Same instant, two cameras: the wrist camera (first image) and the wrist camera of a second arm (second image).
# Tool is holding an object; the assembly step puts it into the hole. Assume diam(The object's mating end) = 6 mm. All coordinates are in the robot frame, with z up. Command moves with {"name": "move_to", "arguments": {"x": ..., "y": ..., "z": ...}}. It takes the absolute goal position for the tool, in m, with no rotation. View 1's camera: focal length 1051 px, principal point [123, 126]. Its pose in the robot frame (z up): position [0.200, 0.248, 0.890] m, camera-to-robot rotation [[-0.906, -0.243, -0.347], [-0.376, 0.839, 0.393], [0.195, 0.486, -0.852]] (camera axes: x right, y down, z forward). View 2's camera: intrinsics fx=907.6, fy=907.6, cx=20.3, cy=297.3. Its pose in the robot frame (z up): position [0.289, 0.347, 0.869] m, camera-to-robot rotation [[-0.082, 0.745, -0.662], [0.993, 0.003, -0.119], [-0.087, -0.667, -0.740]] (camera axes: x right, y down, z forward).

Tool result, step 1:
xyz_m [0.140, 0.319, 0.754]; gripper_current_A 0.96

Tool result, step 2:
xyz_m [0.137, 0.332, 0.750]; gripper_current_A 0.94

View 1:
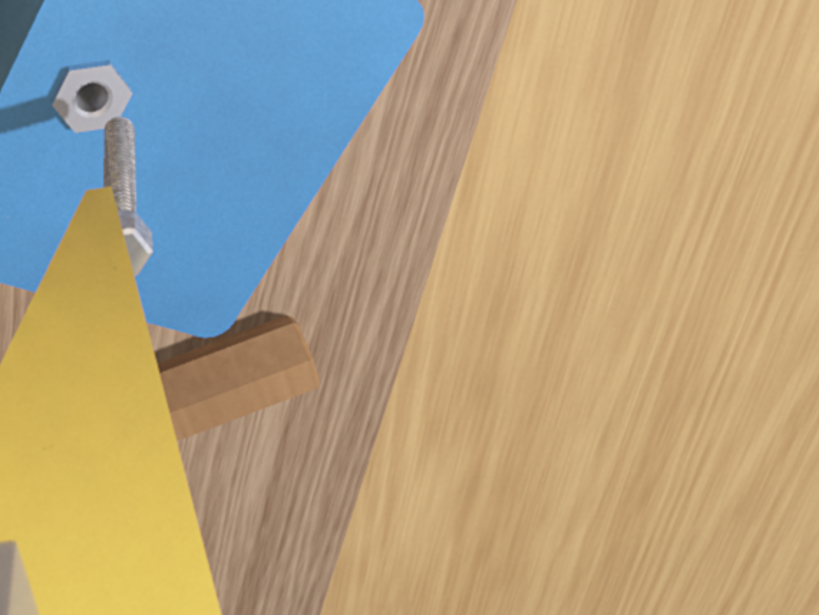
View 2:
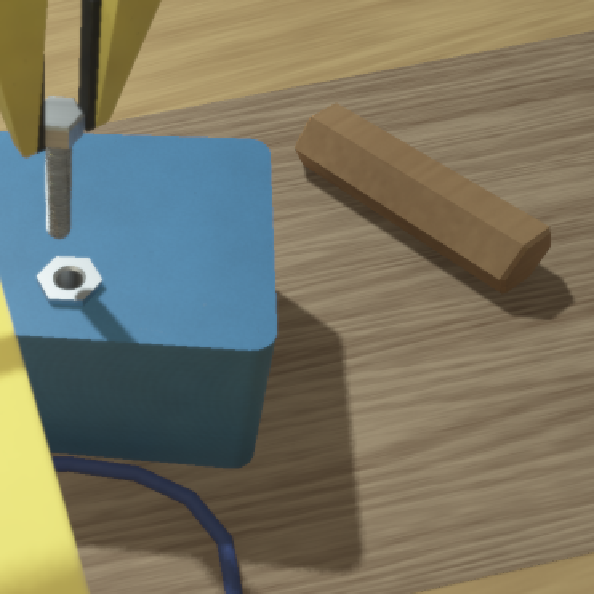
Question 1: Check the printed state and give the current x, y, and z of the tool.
[0.137, 0.332, 0.750]

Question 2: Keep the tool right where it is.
{"name": "move_to", "arguments": {"x": 0.137, "y": 0.332, "z": 0.750}}

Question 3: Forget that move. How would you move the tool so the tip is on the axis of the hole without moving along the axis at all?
{"name": "move_to", "arguments": {"x": 0.139, "y": 0.334, "z": 0.750}}
